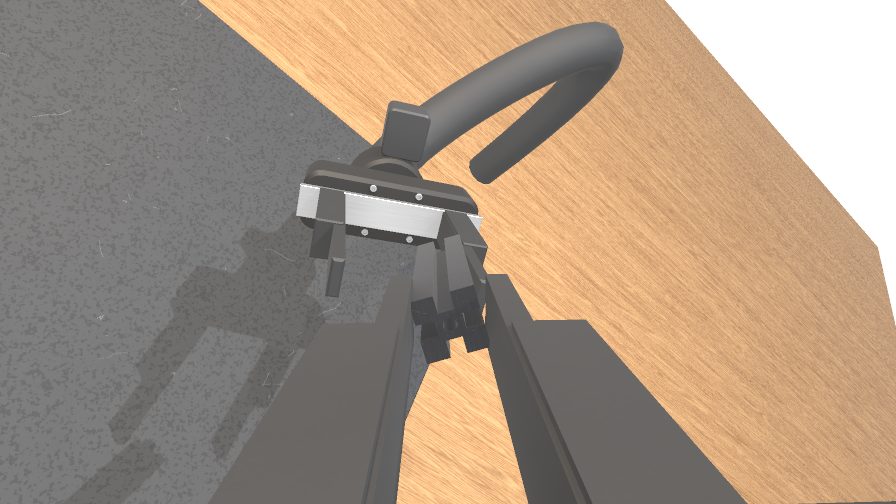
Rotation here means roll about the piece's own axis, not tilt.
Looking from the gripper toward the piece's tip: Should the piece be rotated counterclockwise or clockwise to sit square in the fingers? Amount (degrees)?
Clockwise, 15 deg

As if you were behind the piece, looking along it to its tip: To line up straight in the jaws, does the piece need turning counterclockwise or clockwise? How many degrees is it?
Clockwise, 15 deg

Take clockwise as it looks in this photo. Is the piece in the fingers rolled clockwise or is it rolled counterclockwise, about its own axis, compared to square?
Counterclockwise
